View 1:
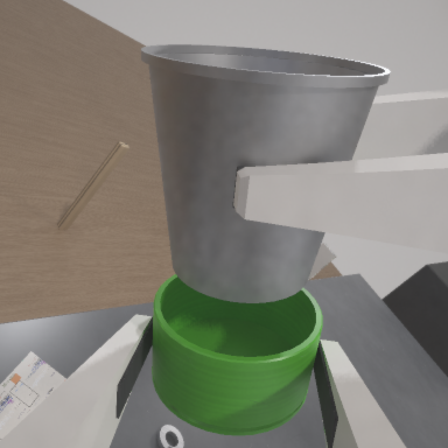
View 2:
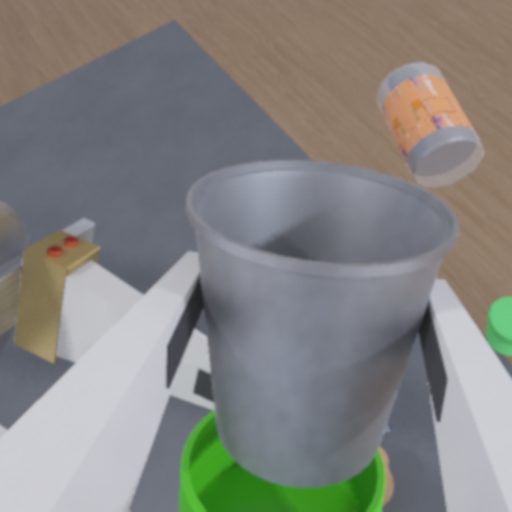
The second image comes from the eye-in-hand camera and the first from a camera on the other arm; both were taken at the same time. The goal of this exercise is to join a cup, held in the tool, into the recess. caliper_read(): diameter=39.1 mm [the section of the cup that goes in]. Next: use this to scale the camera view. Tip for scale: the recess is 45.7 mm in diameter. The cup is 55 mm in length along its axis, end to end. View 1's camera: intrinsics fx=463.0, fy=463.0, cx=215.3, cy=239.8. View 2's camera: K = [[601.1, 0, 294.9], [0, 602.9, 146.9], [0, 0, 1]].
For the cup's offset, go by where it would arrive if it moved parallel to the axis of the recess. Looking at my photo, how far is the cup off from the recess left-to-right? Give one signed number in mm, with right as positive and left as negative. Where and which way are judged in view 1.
-1 mm
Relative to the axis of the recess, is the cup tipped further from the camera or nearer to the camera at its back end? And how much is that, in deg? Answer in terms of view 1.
0 deg
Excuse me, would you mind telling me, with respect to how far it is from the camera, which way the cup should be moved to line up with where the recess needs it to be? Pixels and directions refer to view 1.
Nearer the camera
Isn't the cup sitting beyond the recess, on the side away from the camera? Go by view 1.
Yes
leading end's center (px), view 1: (240, 264)
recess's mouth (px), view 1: (238, 304)
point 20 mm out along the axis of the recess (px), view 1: (245, 243)
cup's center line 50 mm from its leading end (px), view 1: (261, 82)
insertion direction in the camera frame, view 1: [-0.08, 0.89, 0.45]
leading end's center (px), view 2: (298, 419)
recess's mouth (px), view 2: (283, 459)
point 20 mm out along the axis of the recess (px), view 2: (290, 390)
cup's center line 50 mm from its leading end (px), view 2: (319, 226)
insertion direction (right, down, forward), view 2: [-0.08, 0.95, 0.29]
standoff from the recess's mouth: 12 mm
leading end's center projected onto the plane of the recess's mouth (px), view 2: (294, 460)
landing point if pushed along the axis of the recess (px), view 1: (236, 298)
